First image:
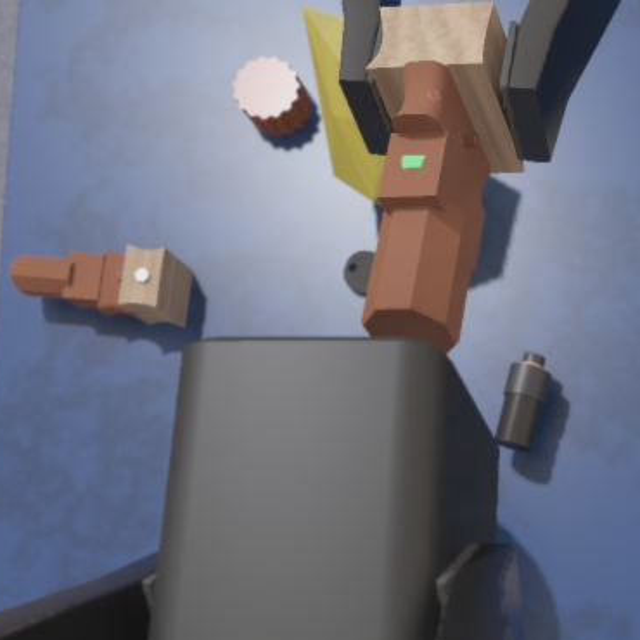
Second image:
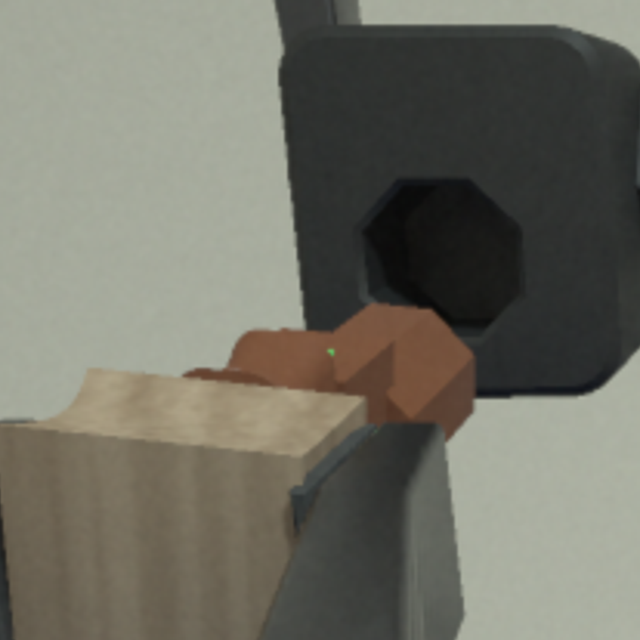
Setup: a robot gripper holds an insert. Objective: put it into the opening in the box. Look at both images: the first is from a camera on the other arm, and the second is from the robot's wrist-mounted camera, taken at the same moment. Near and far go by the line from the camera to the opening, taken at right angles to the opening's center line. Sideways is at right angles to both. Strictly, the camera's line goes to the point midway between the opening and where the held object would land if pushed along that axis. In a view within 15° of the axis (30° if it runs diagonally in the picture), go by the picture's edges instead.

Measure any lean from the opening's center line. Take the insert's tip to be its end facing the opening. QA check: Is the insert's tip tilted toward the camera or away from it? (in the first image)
The tip is tilted 6° toward the camera.

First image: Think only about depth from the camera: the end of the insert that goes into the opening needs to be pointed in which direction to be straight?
Away from the camera

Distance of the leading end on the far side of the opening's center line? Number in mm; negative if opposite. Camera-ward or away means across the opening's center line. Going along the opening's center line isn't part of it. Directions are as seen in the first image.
9.9

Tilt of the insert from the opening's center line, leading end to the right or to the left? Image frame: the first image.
left
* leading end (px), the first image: (410, 335)
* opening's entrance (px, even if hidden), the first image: (381, 413)
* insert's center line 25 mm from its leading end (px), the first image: (430, 224)
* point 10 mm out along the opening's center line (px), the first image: (385, 358)
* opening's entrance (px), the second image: (440, 262)
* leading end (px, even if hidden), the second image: (404, 374)
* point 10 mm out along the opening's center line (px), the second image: (420, 269)
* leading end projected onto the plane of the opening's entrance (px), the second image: (444, 351)
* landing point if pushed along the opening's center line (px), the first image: (403, 439)

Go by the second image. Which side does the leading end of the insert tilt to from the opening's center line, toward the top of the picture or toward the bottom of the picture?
up

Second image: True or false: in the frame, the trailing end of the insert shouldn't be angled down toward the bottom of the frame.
True
